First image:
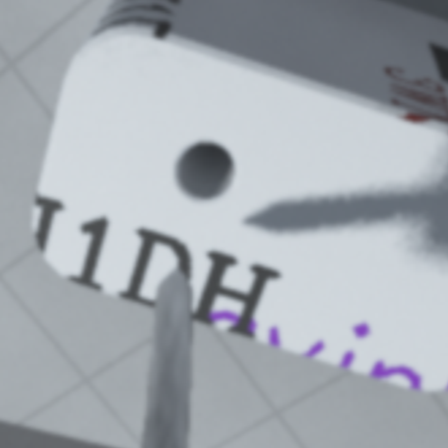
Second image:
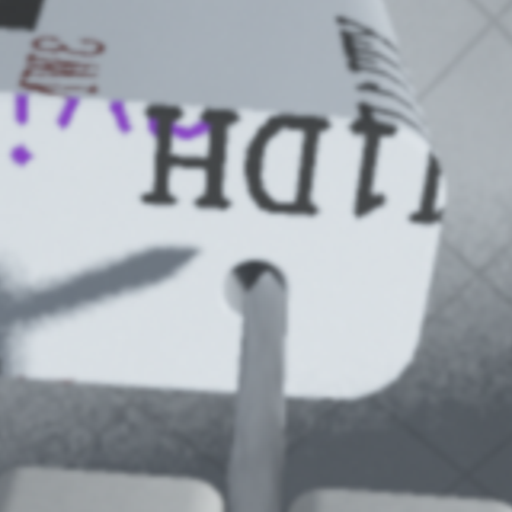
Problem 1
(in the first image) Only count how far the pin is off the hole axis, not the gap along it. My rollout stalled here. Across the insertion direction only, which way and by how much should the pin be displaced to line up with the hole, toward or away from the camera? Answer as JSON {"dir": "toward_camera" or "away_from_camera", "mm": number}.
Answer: {"dir": "toward_camera", "mm": 7}
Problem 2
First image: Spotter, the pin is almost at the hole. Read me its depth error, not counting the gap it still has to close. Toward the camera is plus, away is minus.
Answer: -7 mm
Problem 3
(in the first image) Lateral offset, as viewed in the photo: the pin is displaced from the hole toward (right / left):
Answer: Left
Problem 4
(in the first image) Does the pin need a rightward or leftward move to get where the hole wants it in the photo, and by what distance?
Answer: Rightward, 1 mm
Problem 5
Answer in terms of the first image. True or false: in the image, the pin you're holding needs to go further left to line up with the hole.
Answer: False
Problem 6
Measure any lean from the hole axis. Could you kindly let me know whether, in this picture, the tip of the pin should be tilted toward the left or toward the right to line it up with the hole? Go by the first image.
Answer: The tip should be tilted toward the right.
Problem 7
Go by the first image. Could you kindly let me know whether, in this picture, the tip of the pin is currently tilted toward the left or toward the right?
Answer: The tip is tilted toward the left.
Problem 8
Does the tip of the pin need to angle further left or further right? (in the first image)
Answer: Further right
